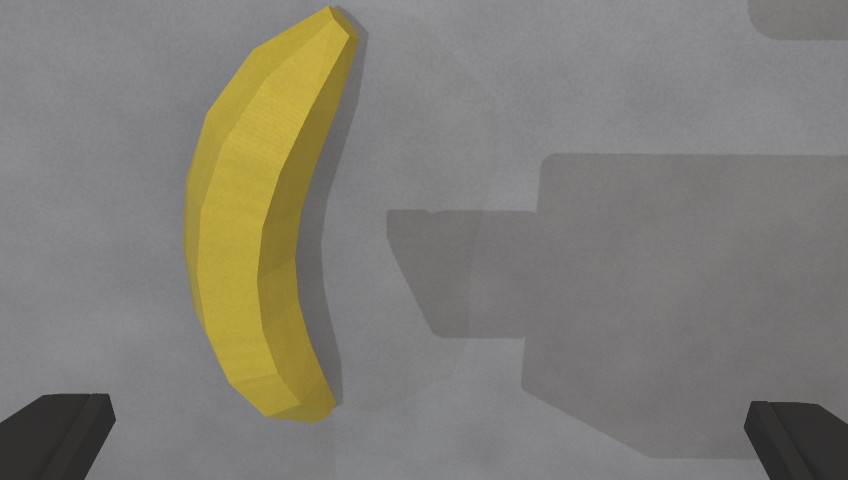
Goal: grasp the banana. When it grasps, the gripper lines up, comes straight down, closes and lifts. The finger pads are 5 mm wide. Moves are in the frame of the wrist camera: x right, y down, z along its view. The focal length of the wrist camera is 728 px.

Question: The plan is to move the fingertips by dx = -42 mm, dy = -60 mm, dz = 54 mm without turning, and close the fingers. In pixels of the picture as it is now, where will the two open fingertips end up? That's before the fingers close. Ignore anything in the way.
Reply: (22, 55) and (425, 58)

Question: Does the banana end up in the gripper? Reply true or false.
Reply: false

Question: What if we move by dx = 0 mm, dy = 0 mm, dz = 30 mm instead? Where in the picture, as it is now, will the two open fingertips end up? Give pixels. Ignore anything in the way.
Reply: (187, 366) and (668, 371)

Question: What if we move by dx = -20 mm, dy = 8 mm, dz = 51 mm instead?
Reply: (120, 384) and (531, 389)

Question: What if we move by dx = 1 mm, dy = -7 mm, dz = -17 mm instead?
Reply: (59, 379) and (830, 388)

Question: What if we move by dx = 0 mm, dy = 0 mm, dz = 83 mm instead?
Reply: (257, 328) and (596, 332)

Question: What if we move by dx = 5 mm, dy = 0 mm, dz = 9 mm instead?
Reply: (177, 391) and (755, 397)
